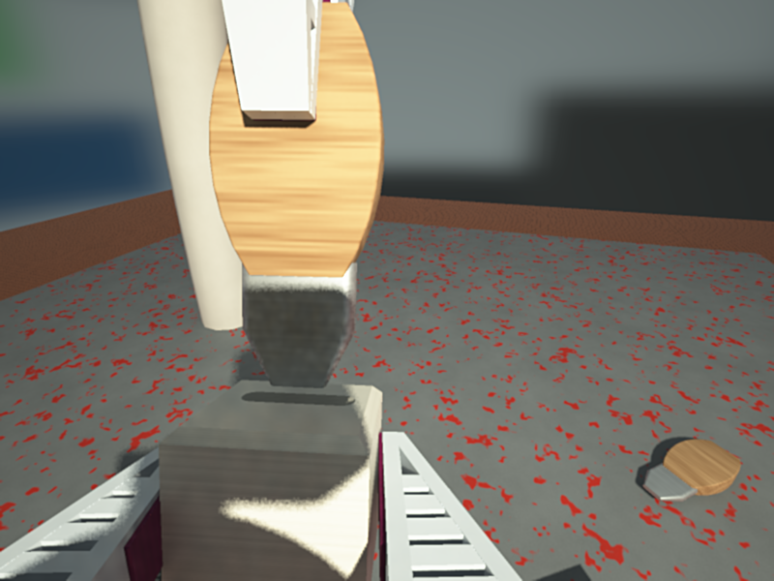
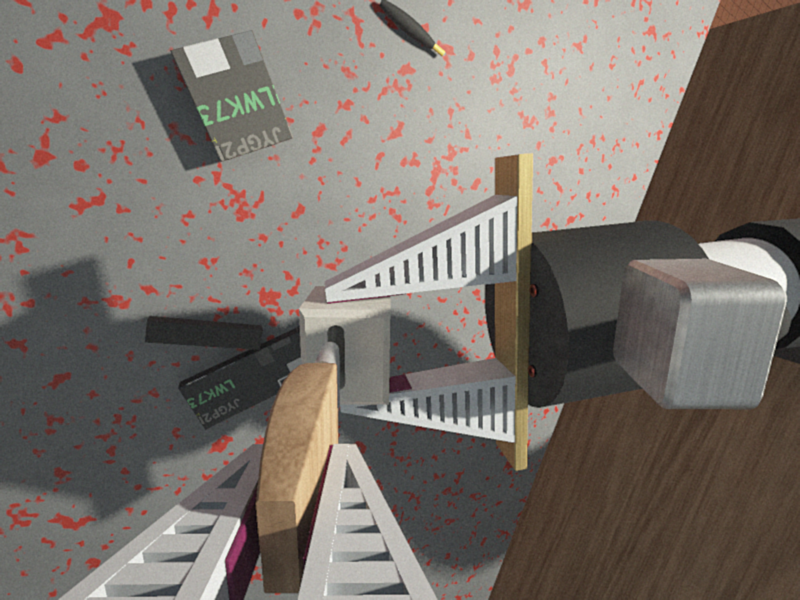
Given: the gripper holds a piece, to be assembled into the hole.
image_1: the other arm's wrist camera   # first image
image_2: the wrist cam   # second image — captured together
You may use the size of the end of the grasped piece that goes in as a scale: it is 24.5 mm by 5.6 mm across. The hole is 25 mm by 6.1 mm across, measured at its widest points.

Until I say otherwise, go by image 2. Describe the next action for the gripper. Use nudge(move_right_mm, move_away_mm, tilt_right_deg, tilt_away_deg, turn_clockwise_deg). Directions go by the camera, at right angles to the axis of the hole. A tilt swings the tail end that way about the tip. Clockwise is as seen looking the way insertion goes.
nudge(0.0, 0.0, 0, 0, 0)

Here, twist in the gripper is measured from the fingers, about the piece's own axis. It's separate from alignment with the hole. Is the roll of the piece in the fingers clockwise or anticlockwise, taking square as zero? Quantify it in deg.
0 degrees

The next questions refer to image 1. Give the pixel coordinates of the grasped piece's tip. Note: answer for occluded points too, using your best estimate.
(298, 385)

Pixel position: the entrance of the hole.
(298, 398)

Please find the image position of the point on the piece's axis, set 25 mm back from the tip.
(299, 270)

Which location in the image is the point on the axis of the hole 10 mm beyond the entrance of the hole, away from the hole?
(298, 353)

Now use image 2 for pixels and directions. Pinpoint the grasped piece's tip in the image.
(335, 361)

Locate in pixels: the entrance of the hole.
(336, 358)

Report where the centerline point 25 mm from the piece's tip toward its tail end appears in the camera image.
(324, 397)

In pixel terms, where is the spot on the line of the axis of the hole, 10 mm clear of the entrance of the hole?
(332, 370)

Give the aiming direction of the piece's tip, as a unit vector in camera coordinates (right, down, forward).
[-0.03, -0.27, 0.96]

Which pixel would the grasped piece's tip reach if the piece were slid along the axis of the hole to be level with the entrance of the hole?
(336, 358)

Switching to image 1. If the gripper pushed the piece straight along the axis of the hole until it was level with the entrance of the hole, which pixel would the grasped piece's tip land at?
(298, 398)

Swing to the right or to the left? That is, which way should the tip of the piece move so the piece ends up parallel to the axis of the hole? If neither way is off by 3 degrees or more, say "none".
none

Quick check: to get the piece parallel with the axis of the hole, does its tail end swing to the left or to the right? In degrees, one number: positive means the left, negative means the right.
0
